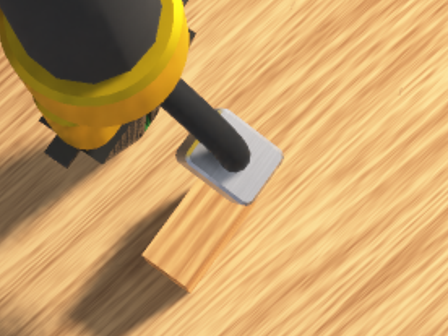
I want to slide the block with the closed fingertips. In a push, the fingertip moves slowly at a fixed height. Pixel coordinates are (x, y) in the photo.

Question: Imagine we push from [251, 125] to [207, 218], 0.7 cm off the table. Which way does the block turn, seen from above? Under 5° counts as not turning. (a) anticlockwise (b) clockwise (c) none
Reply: c
